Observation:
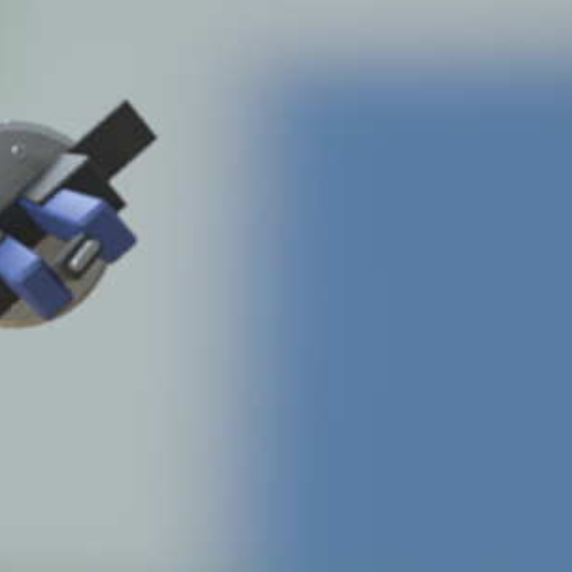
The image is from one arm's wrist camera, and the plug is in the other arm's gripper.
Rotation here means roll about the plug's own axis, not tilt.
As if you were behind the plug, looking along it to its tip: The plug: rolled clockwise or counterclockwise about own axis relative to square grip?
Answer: clockwise
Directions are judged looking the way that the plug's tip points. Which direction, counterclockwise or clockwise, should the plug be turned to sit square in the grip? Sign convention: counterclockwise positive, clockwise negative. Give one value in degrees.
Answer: +9
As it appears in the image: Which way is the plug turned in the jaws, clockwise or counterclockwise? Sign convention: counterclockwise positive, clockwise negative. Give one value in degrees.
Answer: +9
